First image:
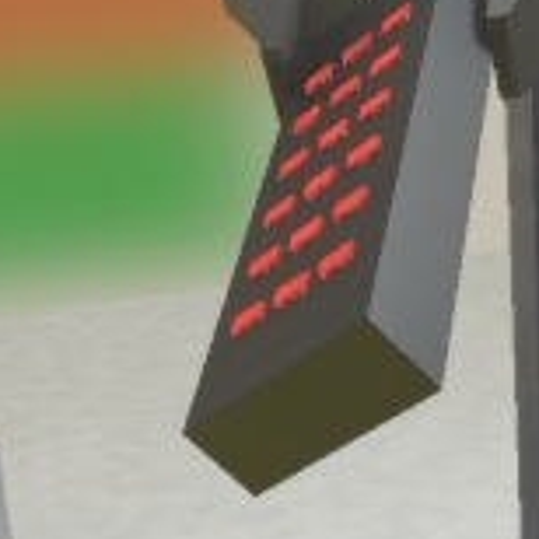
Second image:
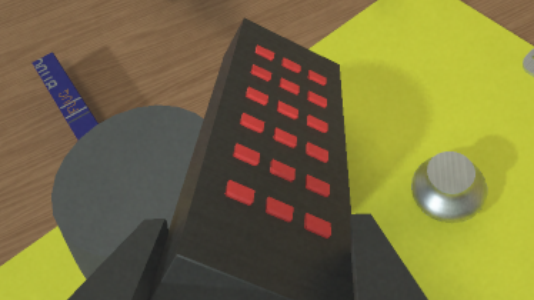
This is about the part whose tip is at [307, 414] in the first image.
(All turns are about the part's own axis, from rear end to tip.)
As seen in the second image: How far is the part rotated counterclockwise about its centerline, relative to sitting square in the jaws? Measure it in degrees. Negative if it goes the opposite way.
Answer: -29
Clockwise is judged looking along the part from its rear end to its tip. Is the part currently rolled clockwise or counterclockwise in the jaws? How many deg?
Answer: 29° clockwise
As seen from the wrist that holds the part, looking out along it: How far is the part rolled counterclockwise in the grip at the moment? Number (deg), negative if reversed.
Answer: -29
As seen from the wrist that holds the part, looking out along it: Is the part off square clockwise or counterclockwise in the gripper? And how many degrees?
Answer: 29° clockwise
